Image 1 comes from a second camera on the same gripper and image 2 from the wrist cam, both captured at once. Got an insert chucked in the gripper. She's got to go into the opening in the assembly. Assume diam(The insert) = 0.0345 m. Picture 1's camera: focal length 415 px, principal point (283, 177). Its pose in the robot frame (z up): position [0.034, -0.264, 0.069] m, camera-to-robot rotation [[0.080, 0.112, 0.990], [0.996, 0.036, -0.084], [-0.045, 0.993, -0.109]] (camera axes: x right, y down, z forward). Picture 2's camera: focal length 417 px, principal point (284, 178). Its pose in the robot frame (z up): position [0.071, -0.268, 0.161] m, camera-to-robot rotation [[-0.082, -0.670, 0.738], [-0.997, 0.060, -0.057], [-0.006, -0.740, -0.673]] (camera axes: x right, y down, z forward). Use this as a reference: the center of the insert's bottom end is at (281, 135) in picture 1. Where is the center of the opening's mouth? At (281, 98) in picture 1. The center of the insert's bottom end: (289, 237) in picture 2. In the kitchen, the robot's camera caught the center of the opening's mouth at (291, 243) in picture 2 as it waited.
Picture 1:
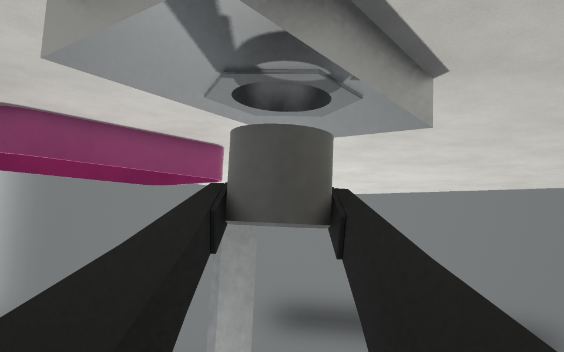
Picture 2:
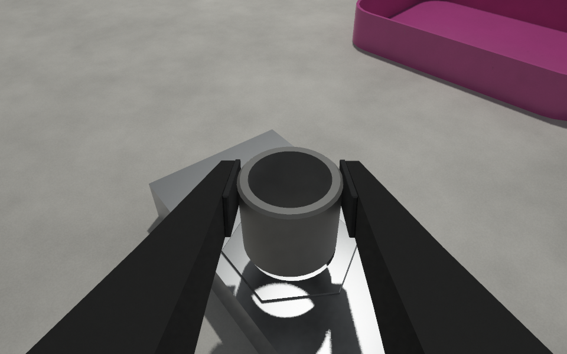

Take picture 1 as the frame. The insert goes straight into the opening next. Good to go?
Not yet. Shift the insert 1 mm to the left and 10 mm away from the viewer. Then slide it straight in.
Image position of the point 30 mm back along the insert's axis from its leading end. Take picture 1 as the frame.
(277, 225)
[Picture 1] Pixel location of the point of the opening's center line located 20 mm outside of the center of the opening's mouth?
(278, 152)
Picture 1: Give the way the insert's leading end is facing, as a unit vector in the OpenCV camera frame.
[0.05, -0.99, 0.11]
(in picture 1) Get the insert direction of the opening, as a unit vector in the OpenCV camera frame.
[0.05, -0.99, 0.11]
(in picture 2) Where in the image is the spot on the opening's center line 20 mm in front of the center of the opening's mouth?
(291, 210)
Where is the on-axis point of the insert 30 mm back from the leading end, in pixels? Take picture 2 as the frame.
(290, 178)
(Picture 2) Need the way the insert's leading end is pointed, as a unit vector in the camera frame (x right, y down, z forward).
[0.01, 0.74, 0.67]
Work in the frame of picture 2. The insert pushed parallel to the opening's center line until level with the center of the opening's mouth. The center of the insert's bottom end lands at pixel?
(289, 263)
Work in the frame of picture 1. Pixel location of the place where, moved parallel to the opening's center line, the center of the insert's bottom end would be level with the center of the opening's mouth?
(284, 89)
